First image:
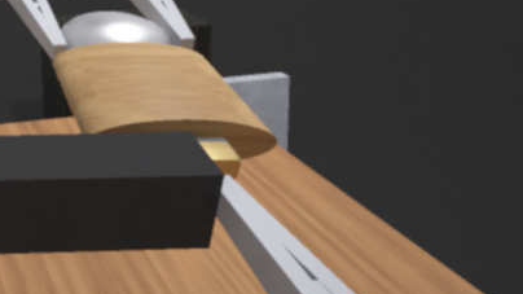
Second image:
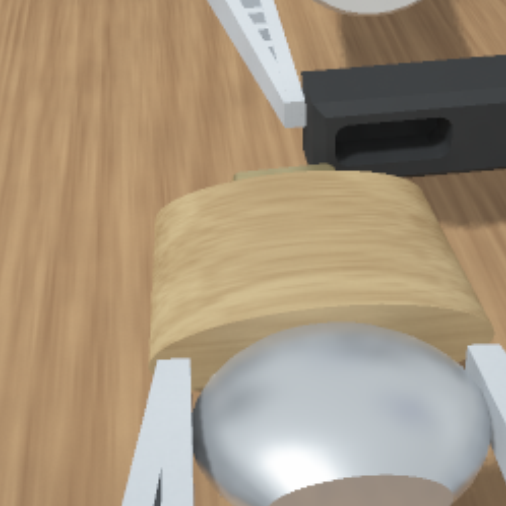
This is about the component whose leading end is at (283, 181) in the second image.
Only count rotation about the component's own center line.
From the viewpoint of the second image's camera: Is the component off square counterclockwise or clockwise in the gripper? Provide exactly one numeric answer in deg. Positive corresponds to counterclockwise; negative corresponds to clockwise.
3.9

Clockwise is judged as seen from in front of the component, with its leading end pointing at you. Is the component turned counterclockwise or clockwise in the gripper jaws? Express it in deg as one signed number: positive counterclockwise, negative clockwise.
-3.9

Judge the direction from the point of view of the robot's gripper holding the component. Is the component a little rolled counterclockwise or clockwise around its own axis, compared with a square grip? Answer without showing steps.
Counterclockwise

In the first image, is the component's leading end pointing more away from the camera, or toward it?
Toward
